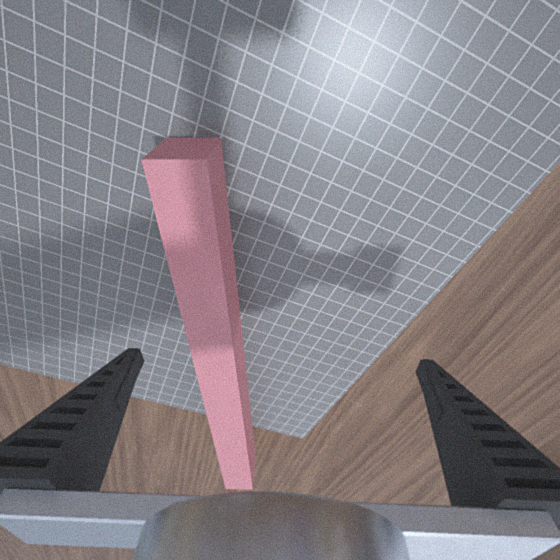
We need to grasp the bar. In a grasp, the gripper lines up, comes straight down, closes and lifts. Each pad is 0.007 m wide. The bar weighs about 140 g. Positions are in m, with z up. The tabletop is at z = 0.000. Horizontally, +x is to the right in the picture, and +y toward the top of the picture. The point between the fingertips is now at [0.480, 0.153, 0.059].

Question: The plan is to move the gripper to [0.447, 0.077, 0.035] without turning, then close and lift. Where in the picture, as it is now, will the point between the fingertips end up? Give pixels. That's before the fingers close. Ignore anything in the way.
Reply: [221, 412]

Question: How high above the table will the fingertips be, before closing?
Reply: 0.035 m

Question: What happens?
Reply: The fingers miss it, and close on air.
